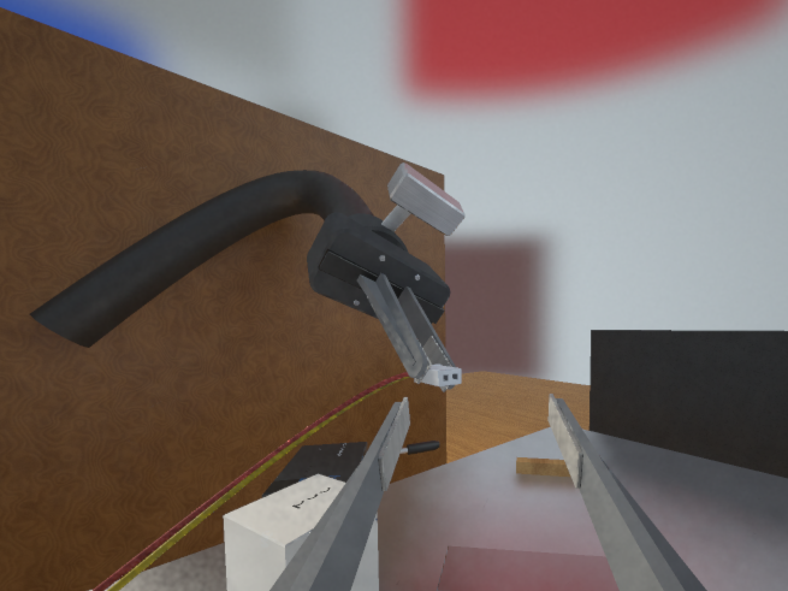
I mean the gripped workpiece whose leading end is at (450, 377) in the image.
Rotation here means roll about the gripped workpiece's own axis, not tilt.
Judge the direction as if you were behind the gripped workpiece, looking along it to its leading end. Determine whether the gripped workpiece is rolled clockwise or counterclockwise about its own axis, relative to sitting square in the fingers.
clockwise
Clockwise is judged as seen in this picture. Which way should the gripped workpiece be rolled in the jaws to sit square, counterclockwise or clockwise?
clockwise
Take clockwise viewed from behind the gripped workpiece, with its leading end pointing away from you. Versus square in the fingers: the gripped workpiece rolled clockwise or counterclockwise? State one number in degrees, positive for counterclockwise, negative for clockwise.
-22
